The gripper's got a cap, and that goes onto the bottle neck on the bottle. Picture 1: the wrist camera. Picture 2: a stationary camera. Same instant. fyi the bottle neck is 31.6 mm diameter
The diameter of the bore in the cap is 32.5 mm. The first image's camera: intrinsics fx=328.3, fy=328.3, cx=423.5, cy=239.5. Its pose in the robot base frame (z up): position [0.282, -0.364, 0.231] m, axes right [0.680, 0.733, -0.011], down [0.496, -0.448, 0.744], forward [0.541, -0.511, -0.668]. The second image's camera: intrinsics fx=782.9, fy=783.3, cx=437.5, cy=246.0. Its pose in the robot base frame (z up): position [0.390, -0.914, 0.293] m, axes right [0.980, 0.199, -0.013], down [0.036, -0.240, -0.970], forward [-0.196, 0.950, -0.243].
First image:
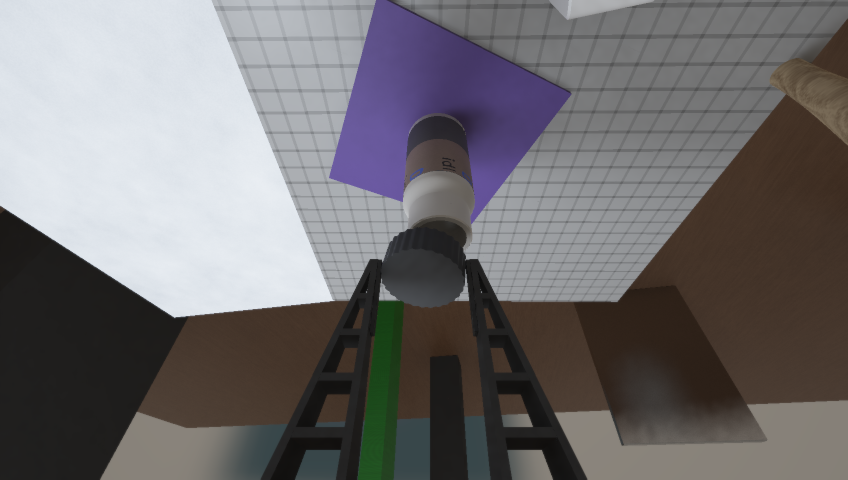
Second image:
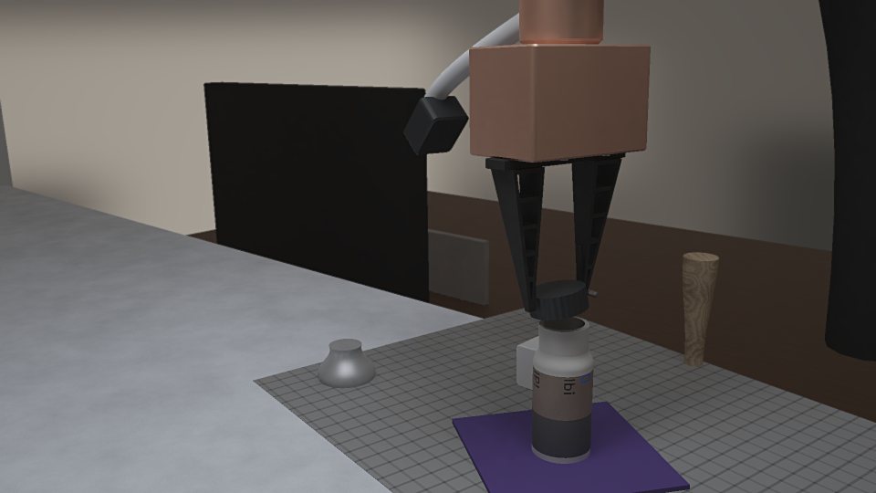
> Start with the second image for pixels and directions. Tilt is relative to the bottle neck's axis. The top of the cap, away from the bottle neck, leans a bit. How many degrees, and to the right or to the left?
10° to the left
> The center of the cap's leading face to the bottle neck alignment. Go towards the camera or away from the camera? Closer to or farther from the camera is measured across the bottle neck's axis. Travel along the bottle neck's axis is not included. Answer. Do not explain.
away
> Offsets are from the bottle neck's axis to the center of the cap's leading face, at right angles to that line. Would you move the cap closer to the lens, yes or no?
No
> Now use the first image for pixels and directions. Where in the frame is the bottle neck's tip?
x=439, y=239
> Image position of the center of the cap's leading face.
x=426, y=258
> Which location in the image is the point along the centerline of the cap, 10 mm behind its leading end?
x=423, y=273
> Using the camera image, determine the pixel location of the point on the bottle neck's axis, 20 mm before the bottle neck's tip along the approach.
x=440, y=273
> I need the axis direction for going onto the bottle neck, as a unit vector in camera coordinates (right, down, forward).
[0.01, -0.74, 0.67]
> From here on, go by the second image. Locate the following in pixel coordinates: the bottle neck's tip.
x=564, y=322
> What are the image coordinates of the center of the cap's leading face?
x=559, y=310
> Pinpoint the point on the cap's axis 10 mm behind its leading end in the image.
x=556, y=294
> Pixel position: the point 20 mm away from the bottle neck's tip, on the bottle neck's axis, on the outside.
x=565, y=292
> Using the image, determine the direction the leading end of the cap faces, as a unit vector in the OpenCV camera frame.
[0.19, 0.96, 0.20]
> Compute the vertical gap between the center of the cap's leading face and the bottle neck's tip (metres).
0.010 m
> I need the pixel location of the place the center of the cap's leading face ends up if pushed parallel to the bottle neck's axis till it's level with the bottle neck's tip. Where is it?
x=558, y=325
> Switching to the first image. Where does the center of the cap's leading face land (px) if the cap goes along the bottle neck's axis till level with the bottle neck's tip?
x=426, y=242
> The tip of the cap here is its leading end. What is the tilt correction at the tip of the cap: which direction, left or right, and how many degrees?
Left, 7°
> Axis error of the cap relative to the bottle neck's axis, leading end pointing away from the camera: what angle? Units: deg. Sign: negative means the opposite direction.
8
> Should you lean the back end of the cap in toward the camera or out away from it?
away
